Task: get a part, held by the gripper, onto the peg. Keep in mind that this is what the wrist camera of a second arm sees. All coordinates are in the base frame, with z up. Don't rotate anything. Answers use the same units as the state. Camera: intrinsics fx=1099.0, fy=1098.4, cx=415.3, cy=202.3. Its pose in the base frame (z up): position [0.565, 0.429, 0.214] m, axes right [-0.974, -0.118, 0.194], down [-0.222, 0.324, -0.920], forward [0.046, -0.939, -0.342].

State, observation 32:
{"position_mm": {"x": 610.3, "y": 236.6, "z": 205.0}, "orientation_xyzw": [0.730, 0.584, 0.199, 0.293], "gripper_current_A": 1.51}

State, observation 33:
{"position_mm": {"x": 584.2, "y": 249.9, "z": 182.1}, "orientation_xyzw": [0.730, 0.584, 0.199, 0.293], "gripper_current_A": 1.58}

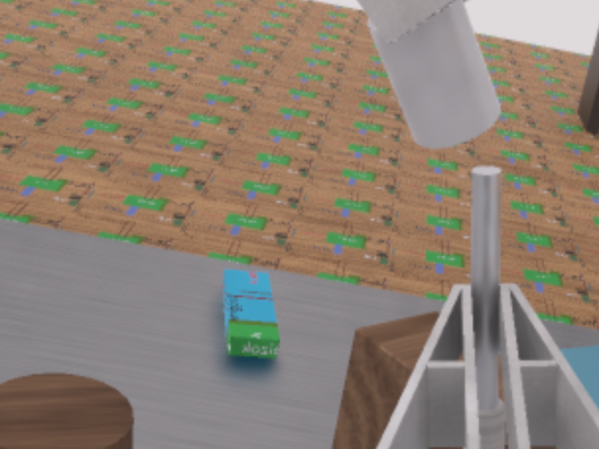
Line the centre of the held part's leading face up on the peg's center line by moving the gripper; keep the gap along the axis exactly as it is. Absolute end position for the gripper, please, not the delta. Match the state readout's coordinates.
{"x": 579.2, "y": 249.7, "z": 183.2}

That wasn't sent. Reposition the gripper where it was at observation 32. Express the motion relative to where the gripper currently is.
{"x": 26.1, "y": -13.3, "z": 22.9}
